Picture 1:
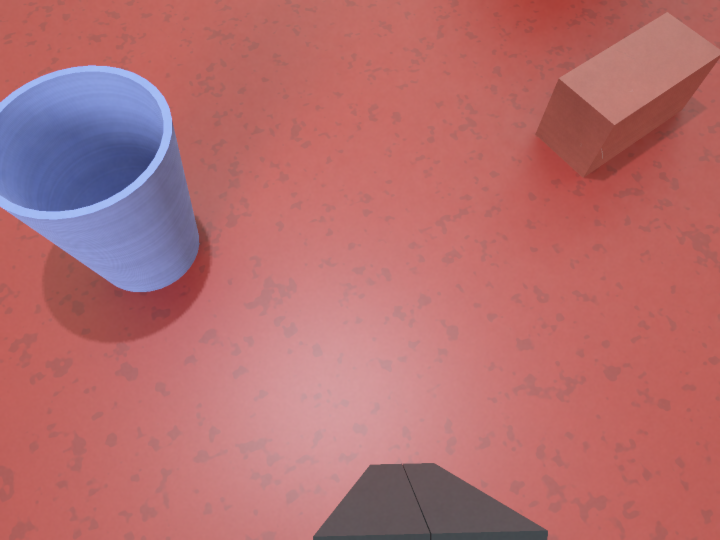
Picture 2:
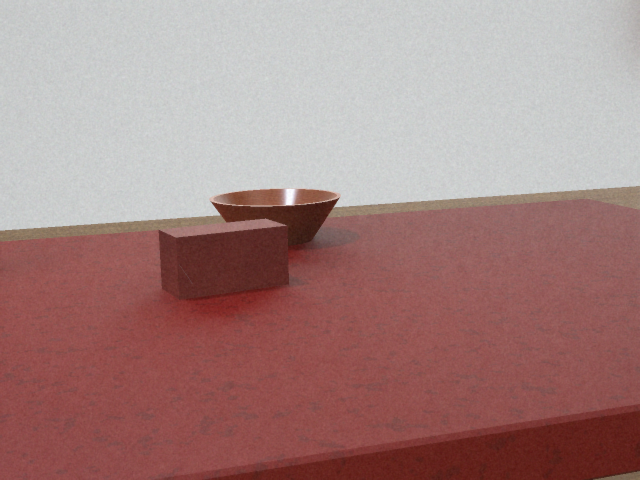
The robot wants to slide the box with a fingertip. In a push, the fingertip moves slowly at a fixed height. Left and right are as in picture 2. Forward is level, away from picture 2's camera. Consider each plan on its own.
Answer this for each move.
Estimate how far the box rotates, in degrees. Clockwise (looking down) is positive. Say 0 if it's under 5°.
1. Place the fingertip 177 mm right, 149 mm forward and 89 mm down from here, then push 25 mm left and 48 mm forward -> -46
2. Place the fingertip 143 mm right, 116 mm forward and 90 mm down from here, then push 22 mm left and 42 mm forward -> 23
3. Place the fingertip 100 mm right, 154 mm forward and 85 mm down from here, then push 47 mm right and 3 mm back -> -29
